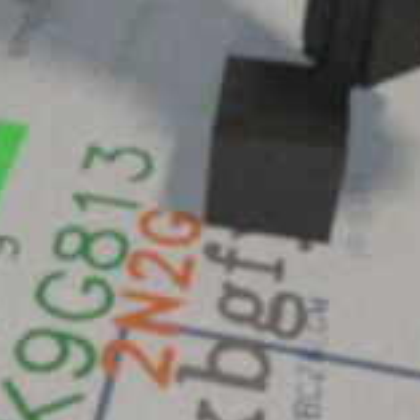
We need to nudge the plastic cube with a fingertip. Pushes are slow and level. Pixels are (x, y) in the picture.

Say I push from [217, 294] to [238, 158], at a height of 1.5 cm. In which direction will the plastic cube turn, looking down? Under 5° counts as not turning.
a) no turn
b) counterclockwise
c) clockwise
c
